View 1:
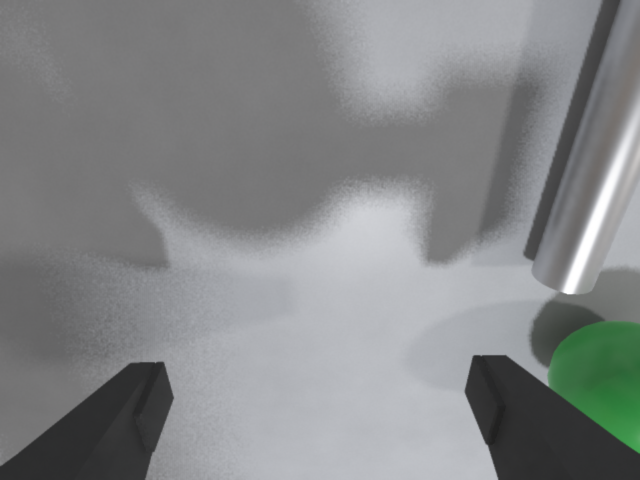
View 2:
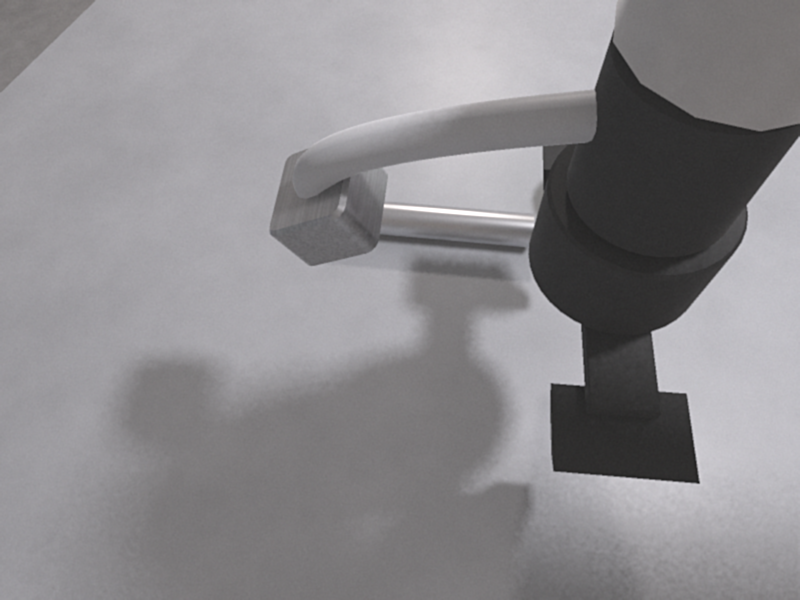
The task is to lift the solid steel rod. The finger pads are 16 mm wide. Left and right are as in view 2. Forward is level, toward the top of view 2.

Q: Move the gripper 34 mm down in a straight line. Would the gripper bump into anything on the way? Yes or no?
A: No
